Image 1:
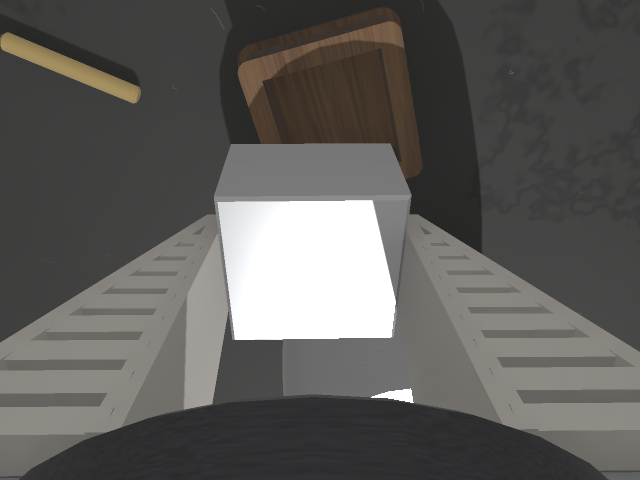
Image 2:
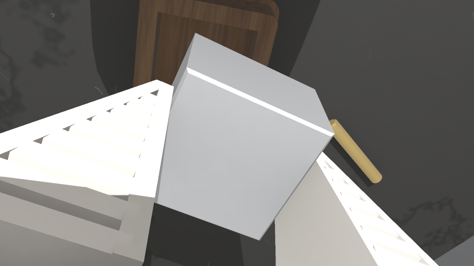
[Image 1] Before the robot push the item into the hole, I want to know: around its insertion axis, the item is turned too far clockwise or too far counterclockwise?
Too far clockwise
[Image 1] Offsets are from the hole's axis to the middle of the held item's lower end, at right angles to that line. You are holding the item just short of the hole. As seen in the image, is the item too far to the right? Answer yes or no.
No
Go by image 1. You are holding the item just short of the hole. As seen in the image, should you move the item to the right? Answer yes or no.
Yes
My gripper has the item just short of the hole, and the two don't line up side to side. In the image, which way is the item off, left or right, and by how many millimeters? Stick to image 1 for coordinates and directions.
Left, 8.0 mm
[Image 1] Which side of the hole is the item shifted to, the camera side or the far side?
The far side, 7.5 mm.
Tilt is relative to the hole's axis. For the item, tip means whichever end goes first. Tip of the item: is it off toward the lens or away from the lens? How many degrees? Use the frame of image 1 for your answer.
Toward the lens, 2°
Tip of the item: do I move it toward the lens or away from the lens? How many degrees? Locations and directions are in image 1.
Away from the lens, 2°
